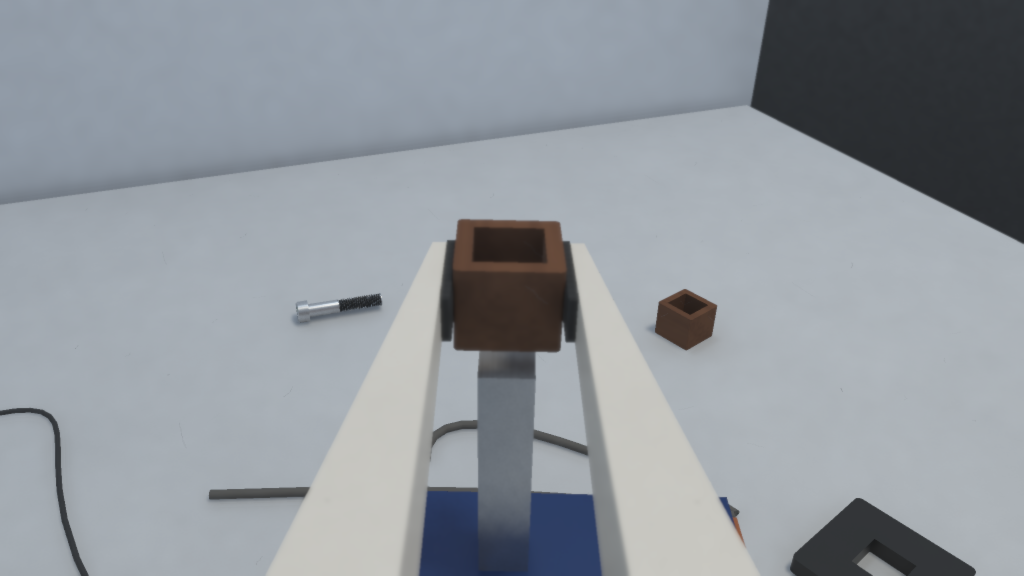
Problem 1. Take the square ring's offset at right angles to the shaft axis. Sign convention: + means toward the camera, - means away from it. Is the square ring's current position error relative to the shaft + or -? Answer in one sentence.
The error is -.

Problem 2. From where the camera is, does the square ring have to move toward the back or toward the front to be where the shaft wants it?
front
